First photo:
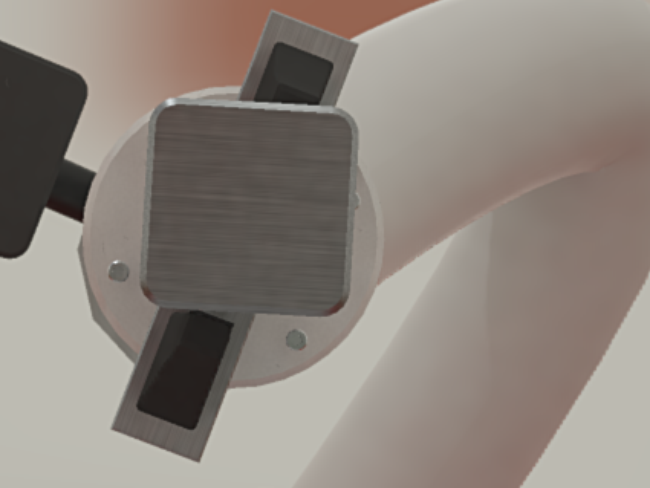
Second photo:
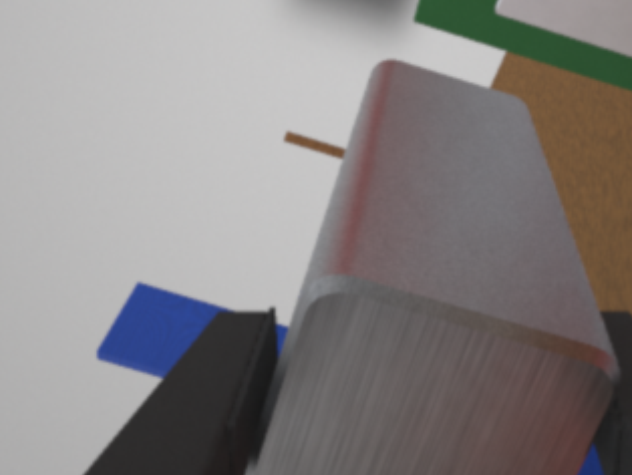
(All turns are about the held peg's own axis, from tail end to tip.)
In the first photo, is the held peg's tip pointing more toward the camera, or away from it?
toward

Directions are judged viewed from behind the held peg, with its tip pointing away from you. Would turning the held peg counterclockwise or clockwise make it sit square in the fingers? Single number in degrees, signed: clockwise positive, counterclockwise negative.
-17.5
